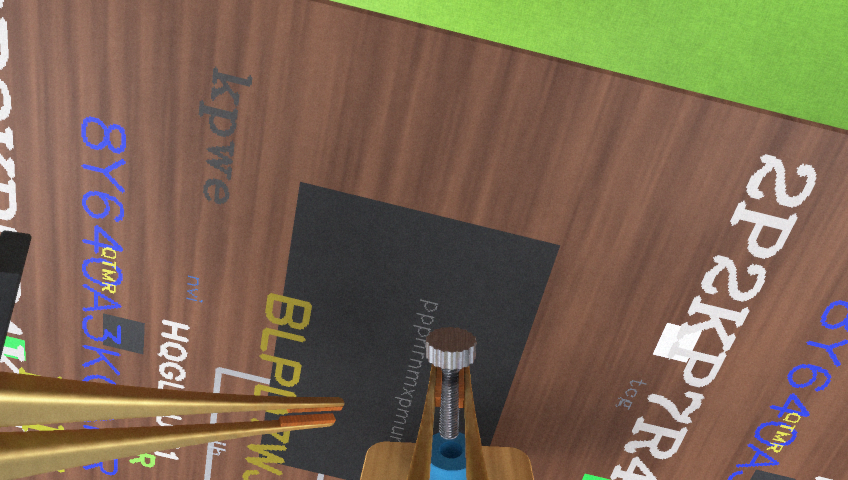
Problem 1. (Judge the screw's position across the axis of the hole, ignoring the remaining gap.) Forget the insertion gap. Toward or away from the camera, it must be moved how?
Toward the camera
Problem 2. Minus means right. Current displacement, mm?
1.0 mm
